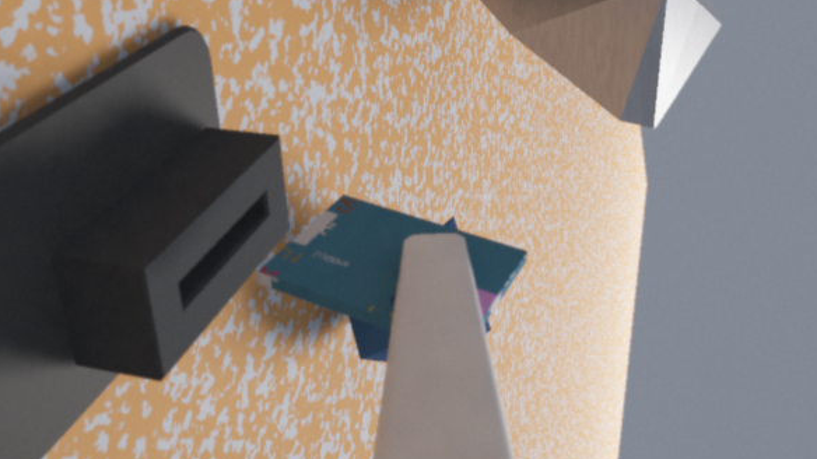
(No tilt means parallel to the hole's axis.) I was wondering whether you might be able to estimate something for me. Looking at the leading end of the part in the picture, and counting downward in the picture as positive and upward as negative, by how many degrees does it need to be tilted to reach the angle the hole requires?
+9°
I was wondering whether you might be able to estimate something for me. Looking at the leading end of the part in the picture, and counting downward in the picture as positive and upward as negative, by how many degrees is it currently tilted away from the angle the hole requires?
-9°
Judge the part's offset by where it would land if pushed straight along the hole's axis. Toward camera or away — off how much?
5 mm away from the camera.
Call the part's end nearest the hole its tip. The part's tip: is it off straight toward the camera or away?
Away, by 4°.
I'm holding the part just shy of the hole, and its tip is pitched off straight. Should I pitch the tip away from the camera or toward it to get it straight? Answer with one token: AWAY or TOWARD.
TOWARD
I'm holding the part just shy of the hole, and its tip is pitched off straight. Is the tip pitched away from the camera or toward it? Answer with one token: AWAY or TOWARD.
AWAY
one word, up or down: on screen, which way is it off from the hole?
up
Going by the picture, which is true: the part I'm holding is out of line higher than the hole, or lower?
higher
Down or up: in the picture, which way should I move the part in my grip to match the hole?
down
